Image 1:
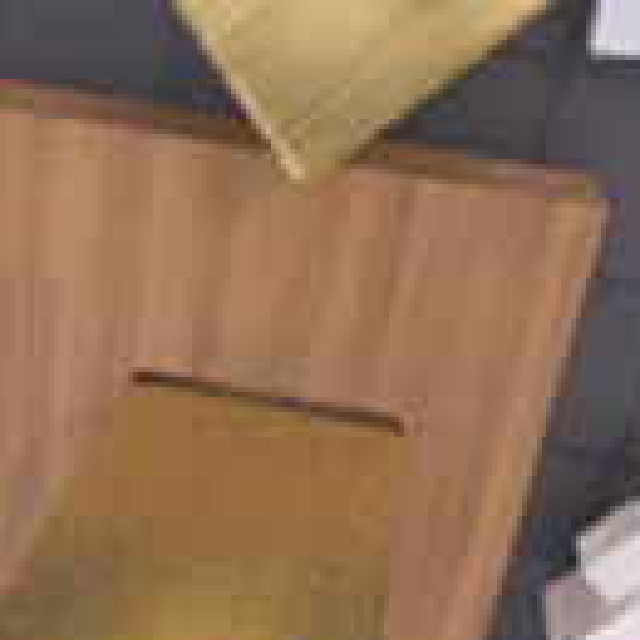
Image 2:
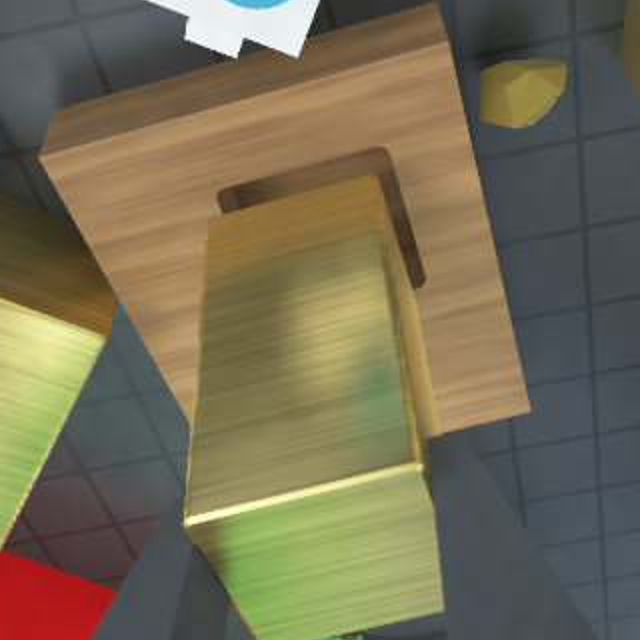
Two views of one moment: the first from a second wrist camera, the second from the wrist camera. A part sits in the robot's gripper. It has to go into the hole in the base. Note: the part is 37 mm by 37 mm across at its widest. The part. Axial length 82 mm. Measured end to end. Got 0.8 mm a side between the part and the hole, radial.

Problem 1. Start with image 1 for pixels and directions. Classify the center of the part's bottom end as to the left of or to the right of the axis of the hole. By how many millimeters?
0 mm

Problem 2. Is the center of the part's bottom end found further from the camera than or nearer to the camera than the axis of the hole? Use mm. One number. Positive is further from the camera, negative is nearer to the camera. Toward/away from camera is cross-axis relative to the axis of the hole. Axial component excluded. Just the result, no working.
-2

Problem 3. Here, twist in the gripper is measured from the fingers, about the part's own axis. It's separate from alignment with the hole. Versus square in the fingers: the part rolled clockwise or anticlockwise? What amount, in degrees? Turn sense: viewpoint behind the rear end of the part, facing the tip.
0 degrees

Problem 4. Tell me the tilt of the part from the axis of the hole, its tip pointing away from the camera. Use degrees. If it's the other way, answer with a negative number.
-1
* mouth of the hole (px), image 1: (244, 519)
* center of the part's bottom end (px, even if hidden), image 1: (240, 531)
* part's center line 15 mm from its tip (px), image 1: (224, 583)
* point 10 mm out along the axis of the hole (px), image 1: (234, 550)
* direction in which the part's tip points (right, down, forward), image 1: [0.19, -0.48, 0.86]
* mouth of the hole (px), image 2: (325, 241)
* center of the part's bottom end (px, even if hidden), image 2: (316, 265)
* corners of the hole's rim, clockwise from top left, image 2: (212, 191), (387, 143), (428, 286), (272, 326)
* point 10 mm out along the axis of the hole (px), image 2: (327, 267)
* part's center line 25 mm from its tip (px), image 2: (321, 337)
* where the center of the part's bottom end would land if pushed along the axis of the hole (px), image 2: (315, 242)
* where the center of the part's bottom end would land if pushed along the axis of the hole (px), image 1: (248, 504)

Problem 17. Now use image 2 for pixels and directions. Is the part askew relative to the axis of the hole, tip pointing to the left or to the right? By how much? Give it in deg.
left, 1 degree
